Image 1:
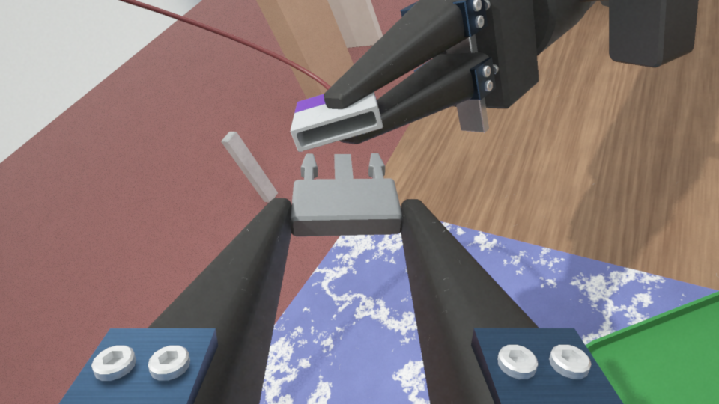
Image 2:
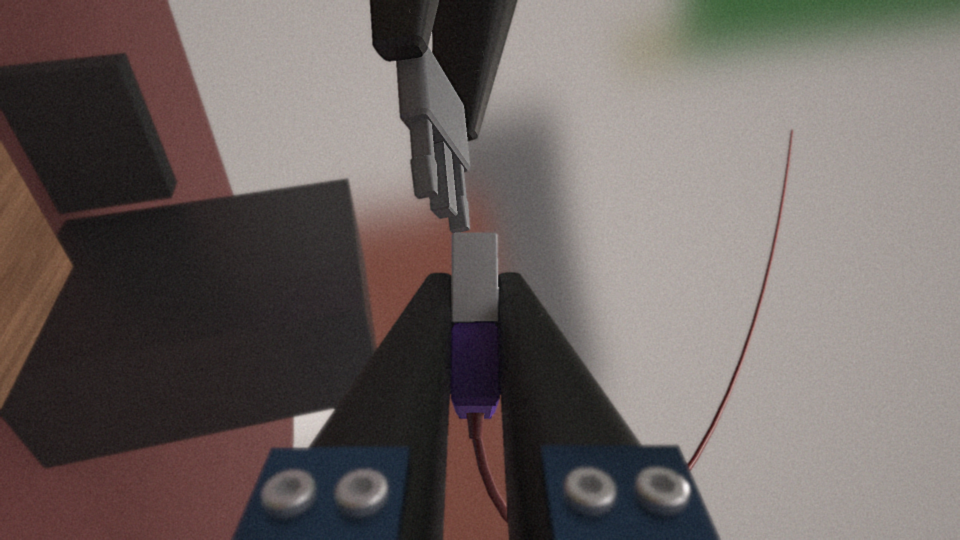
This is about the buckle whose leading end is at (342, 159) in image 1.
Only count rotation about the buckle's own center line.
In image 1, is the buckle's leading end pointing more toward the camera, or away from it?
Away
